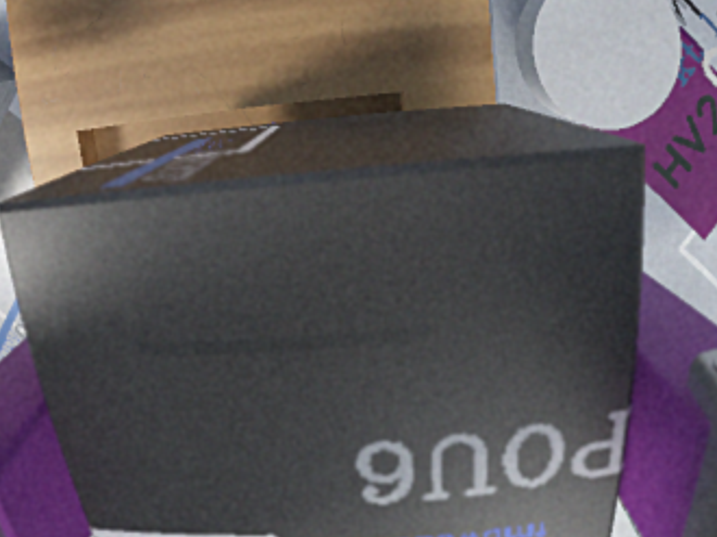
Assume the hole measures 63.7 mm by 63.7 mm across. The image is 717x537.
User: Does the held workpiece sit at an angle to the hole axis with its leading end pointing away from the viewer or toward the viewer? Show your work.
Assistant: Leading end at x=348, y=281
50 mm back along its center line: x=340, y=450
If it were straight, that would be at x=352, y=467
The difference has a component of 14.7 px toward the viewer
At about 7.72 px/mm, that's 14.7 / 7.72 = 1.9 mm
Its tail end leans asin(1.9 / 50) = 2° that way, so its leading end points away from the viewer
So: away
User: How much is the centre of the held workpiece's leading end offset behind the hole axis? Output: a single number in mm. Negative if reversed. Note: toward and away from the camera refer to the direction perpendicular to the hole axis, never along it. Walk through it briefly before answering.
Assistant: Leading end at x=348, y=281, hole at x=255, y=271
Gap along the axis ≈ 13.6 mm
Pushed straight in, it lands at x=348, y=254
Its miss has a component of 32.8 px toward the viewer
Scale that way ≈ 4.78 px/mm
Offset = 32.8 / 4.78 = 6.9 mm
So: -6.9
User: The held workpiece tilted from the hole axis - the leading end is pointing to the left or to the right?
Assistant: right
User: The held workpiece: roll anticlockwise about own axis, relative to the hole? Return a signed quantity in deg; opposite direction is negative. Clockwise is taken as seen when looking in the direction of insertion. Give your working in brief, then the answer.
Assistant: Across its leading end, its midline runs from x=194, y=292 to x=505, y=266
Matched to the hole, that would run from x=194, y=293 to x=505, y=265
So it's rolled about 0°
So: 0
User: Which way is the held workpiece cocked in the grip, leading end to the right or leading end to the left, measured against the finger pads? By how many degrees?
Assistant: 1° right
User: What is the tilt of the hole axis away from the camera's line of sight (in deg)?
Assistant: 23
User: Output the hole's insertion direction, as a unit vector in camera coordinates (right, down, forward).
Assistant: [0.00, -0.26, 0.97]
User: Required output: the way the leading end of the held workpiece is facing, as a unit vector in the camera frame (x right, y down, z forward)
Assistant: [0.02, -0.22, 0.98]
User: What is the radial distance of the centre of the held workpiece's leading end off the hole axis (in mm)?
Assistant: 18.6
